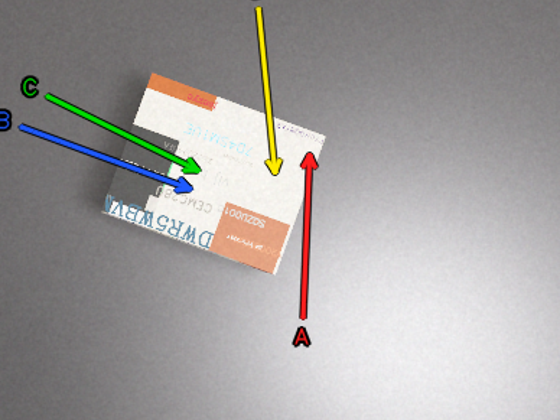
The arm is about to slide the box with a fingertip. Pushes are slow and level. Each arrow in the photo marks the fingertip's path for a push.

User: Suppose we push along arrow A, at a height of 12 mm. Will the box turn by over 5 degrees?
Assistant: Yes
